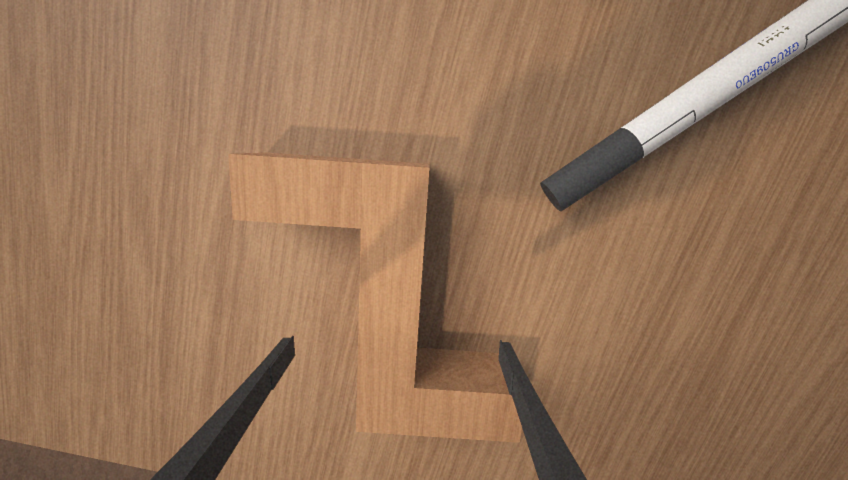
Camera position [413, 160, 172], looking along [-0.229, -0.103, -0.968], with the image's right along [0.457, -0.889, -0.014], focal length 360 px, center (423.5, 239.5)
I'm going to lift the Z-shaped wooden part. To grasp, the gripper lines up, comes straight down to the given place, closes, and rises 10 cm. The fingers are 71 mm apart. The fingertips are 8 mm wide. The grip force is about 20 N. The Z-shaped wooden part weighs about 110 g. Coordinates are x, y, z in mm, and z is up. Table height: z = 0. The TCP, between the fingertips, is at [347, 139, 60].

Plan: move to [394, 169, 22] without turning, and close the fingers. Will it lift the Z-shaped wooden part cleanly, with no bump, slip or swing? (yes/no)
no

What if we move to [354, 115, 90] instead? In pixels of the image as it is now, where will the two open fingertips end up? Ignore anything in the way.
[346, 424] and [610, 430]
